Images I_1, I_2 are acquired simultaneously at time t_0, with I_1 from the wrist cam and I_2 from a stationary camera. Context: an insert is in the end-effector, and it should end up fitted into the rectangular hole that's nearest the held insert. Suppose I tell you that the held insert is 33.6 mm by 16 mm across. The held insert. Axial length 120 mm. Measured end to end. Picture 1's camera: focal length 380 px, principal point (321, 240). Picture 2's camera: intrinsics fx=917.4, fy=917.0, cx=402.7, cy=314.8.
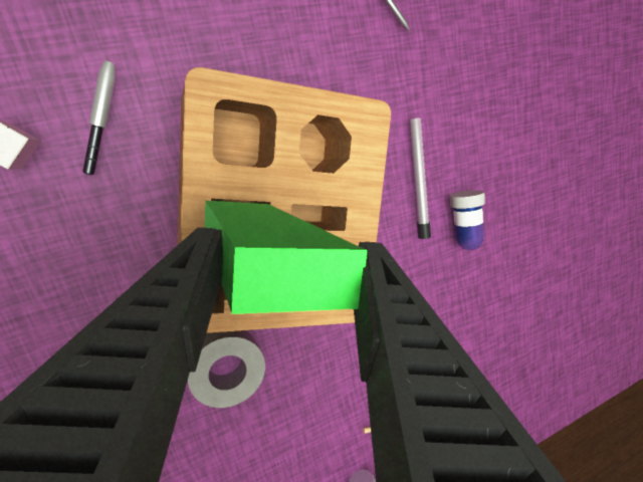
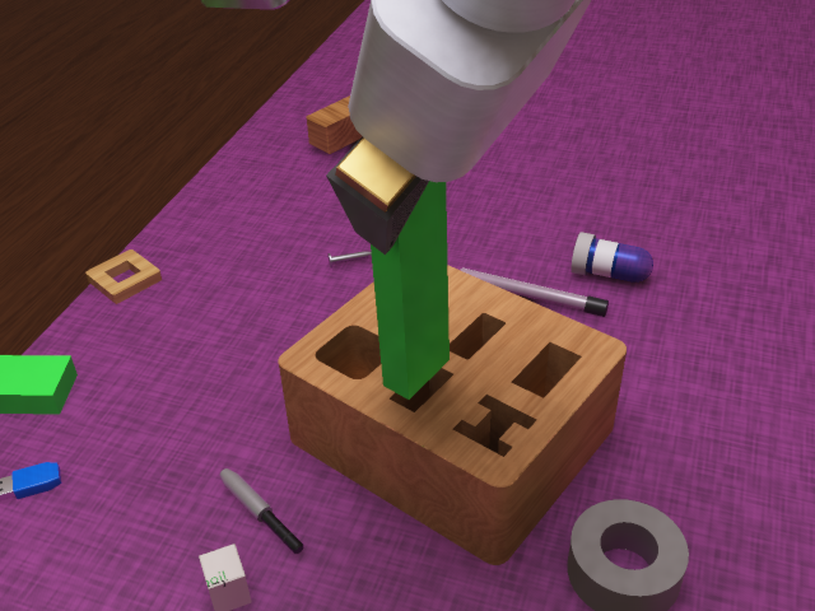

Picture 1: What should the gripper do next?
Move the insert 4 mm right. Then push it straight in.
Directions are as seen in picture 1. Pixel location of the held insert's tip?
(237, 217)
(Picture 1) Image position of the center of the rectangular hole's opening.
(241, 214)
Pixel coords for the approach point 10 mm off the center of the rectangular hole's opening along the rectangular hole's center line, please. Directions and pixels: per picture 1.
(244, 216)
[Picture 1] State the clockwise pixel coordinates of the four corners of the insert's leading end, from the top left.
(205, 200), (269, 204), (267, 232), (204, 230)
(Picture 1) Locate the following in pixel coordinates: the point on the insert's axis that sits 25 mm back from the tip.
(244, 224)
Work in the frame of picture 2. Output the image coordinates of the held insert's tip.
(416, 372)
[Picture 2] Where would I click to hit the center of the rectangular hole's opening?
(422, 386)
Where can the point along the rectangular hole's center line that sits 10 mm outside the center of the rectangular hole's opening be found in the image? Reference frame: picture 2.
(421, 372)
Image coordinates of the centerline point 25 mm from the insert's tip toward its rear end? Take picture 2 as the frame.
(414, 336)
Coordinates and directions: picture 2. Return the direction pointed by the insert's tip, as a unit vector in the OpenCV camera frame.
[0.05, 0.75, 0.66]
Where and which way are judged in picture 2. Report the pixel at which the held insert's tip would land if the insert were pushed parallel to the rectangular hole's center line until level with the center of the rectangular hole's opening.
(417, 391)
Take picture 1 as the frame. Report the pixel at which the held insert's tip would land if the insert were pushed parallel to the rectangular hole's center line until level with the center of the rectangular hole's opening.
(233, 214)
